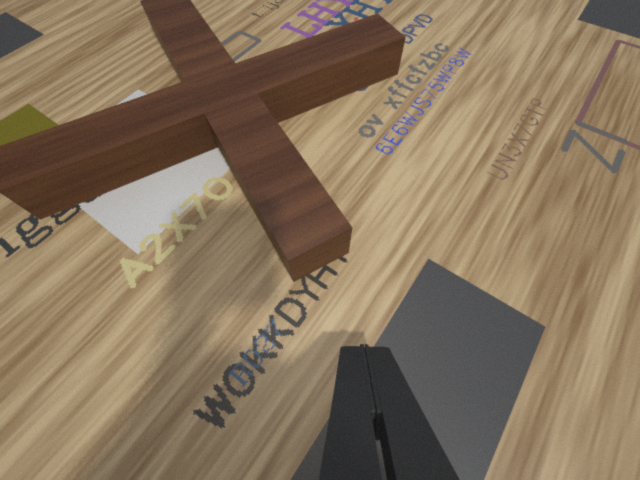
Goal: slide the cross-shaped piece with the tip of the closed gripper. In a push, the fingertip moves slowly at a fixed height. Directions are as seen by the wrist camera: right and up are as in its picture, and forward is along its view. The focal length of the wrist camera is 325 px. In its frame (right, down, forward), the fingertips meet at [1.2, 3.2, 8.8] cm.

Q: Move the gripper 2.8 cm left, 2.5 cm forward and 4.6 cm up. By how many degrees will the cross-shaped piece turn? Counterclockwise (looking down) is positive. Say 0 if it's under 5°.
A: 0

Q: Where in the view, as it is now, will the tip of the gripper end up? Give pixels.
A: [274, 199]
